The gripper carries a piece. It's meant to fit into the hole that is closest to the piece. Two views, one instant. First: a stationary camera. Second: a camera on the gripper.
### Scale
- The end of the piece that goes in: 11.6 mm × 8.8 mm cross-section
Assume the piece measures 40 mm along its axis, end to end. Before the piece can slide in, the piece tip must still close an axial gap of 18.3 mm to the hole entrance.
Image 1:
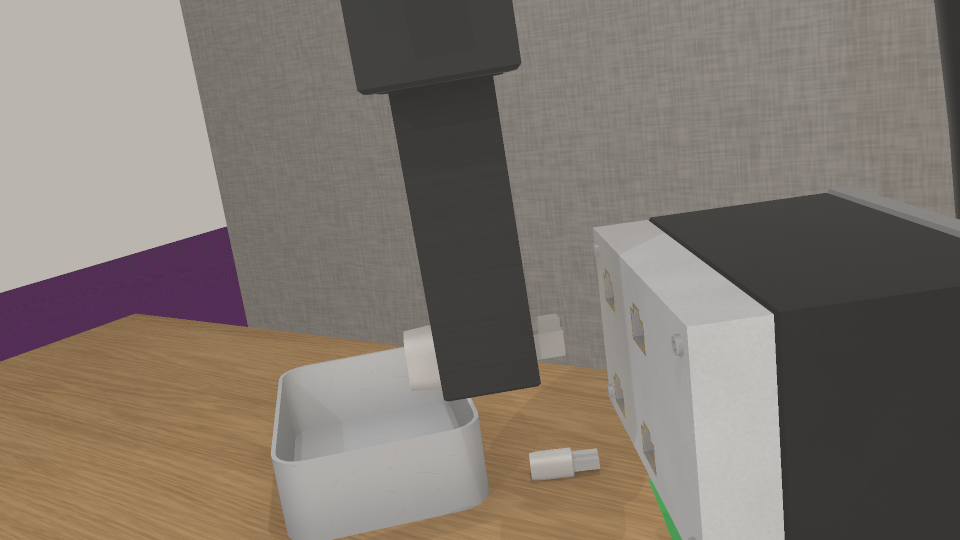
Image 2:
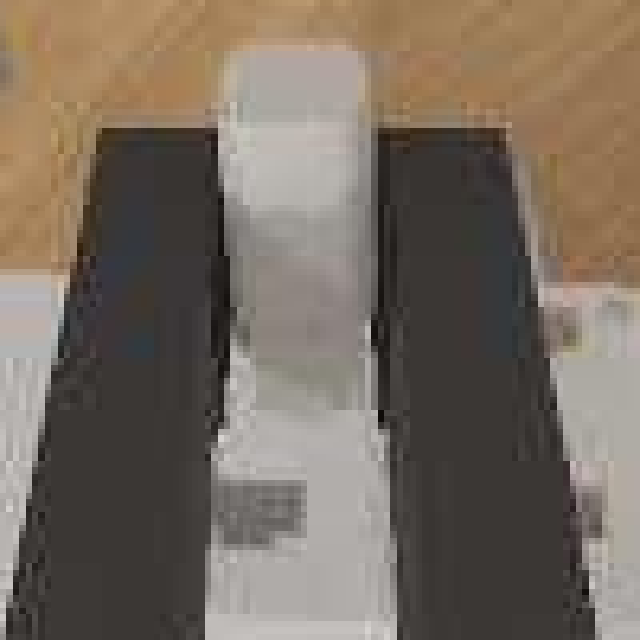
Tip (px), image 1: [560, 336]
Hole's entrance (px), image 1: [637, 330]
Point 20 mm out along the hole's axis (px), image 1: [558, 342]
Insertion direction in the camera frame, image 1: [0.99, -0.14, 0.01]
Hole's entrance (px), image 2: [248, 506]
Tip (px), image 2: [311, 391]
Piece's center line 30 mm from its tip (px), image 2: [298, 165]
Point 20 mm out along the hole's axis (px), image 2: [243, 385]
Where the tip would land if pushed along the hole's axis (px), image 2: [310, 501]
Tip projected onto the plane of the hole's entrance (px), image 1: [631, 326]
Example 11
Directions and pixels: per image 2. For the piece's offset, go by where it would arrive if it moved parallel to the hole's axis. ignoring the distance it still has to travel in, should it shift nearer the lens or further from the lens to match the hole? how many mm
nearer the lens, 1 mm
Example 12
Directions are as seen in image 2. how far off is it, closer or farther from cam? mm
farther, 1 mm
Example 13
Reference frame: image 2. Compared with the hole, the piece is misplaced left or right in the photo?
Right
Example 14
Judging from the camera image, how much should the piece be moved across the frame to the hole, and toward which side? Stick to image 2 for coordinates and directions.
7 mm toward the left
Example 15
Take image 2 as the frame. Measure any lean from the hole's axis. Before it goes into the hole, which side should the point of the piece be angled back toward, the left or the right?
It should be angled back toward the left.
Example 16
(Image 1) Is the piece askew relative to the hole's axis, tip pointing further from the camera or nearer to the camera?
Further
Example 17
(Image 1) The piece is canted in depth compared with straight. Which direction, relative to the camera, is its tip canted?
Away from the camera
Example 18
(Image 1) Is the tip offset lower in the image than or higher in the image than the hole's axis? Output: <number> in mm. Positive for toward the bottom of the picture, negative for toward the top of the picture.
-1
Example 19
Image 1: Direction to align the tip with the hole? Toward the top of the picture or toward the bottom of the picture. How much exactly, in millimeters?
Down, 1 mm
